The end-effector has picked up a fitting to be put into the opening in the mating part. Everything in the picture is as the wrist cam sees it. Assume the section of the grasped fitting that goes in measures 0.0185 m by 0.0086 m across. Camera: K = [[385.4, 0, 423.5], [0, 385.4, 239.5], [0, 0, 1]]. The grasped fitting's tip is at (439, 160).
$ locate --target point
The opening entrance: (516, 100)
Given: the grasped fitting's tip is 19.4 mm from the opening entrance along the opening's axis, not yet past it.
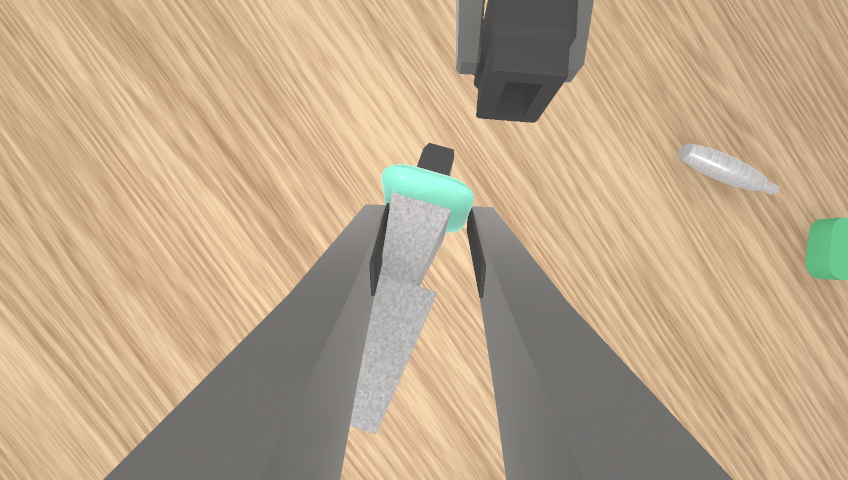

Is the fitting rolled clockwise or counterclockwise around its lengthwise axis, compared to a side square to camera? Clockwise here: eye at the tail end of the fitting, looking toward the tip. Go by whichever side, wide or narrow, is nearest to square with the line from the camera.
counterclockwise
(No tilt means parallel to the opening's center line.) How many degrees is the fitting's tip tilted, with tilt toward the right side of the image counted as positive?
10°
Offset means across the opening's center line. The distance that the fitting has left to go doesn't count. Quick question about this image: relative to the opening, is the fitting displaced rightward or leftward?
It's displaced leftward.
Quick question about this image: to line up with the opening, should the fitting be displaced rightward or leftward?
It should be displaced rightward.
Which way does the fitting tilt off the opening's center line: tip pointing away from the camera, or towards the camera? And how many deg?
away, 15 degrees
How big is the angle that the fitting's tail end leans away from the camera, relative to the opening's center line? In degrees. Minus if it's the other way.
-15
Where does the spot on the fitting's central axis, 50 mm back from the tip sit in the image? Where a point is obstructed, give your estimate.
(383, 329)
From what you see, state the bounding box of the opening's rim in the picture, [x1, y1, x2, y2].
[493, 81, 542, 115]
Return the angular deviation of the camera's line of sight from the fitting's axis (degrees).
60 degrees
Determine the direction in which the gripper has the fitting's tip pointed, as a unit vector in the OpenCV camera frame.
[0.29, -0.90, 0.32]
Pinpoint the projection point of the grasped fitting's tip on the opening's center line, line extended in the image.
(511, 165)
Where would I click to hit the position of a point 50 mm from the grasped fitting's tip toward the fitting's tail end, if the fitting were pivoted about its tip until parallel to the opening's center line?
(424, 335)
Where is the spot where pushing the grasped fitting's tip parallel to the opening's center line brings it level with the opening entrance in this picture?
(445, 96)
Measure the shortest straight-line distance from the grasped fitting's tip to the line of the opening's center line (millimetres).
20.7 mm
